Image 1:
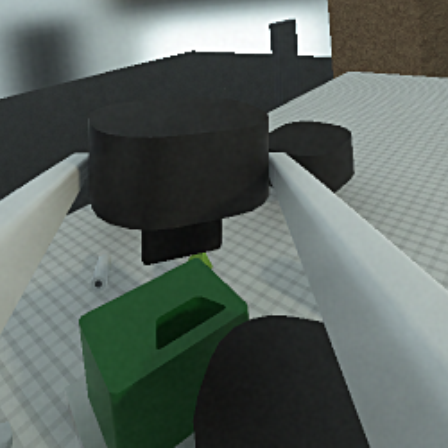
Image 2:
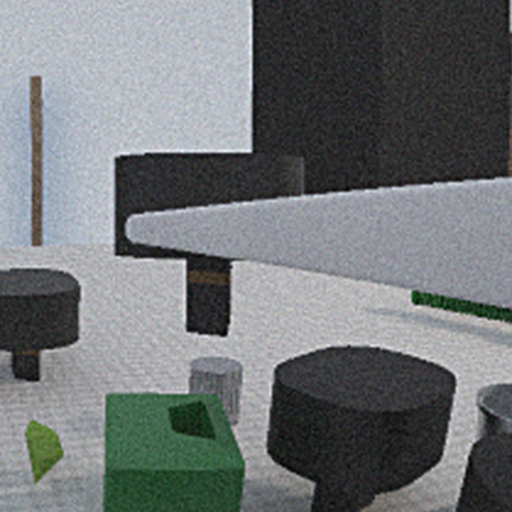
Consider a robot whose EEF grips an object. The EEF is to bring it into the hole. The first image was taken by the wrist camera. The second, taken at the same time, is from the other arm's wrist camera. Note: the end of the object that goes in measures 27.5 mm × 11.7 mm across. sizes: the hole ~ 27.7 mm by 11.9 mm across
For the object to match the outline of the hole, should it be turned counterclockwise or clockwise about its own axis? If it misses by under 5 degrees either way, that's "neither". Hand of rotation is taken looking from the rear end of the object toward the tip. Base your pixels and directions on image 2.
Counterclockwise
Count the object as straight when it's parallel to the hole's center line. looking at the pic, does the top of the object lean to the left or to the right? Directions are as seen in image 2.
left
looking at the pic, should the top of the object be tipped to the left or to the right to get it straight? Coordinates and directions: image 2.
right
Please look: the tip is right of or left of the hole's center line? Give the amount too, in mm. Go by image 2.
3.6 mm right
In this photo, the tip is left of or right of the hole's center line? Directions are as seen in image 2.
Right
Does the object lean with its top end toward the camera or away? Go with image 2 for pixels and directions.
away
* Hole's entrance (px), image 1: [185, 317]
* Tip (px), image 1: [178, 248]
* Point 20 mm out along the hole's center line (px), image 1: [179, 263]
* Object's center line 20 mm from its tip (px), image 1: [178, 188]
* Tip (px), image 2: [208, 328]
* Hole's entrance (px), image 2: [190, 419]
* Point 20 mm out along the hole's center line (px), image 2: [194, 353]
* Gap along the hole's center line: 27.8 mm
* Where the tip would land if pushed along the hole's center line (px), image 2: [202, 421]
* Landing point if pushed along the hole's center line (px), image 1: [187, 325]
